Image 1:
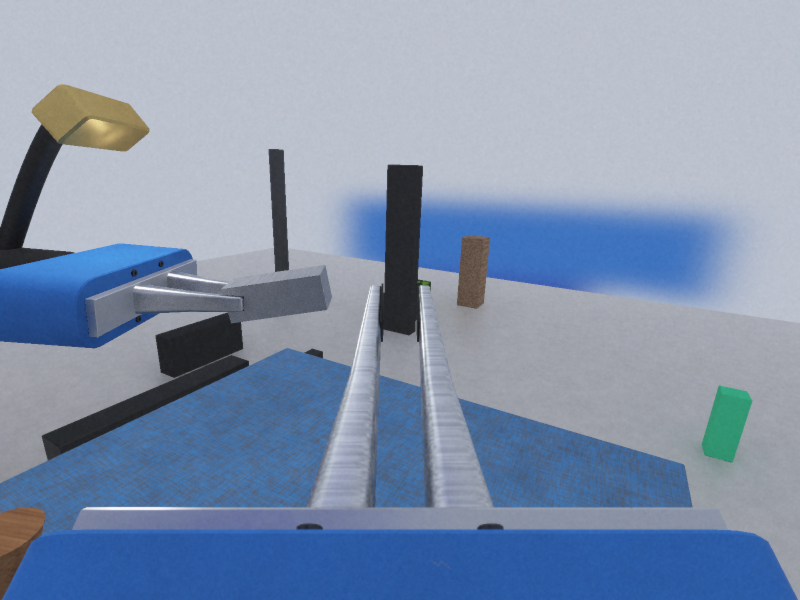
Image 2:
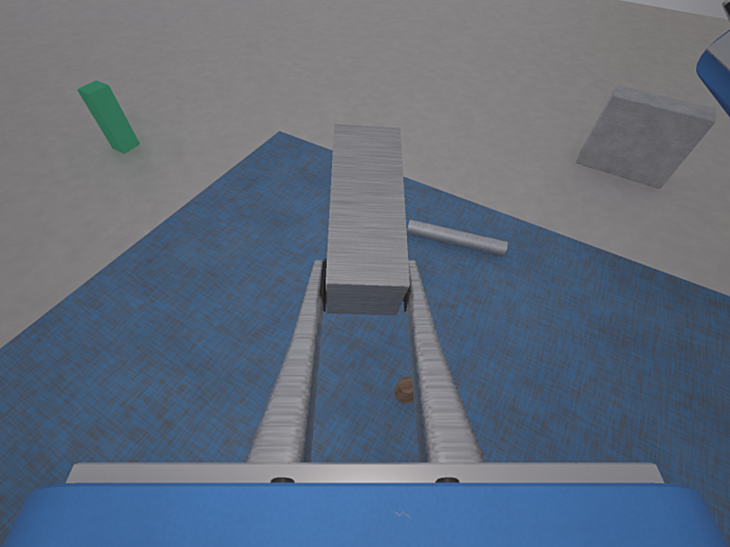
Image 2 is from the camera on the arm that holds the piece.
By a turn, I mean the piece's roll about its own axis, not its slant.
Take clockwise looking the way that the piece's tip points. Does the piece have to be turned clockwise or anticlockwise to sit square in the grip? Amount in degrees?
4 deg anticlockwise
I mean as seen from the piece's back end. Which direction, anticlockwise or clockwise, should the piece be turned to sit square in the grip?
Anticlockwise
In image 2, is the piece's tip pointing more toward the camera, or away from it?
Away
